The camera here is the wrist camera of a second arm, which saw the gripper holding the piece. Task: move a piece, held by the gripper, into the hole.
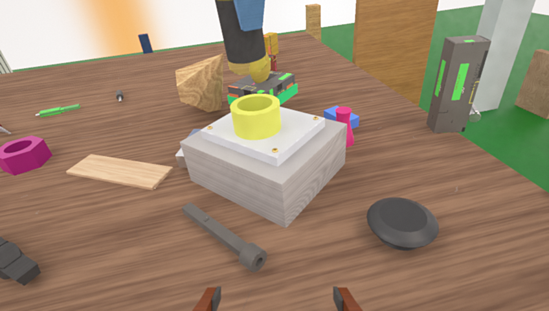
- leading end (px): [248, 68]
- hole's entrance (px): [254, 103]
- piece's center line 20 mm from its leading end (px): [243, 37]
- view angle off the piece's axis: 68°
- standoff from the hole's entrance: 30.7 mm
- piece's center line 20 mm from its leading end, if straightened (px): [244, 36]
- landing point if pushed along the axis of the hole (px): [254, 110]
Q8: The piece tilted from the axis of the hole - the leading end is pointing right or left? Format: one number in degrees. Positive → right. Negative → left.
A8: 3
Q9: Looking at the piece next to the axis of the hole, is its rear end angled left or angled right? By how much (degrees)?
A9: left, 3°
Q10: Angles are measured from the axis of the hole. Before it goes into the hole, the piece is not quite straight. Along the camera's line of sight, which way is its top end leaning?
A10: Toward the camera
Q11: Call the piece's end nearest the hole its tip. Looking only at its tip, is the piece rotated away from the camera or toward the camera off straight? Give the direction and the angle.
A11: Away from the camera, 5°
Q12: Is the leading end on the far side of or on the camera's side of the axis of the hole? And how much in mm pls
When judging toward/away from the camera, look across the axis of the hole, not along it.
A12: camera's side, 12.1 mm
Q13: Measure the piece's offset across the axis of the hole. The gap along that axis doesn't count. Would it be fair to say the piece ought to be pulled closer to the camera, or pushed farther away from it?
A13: pushed
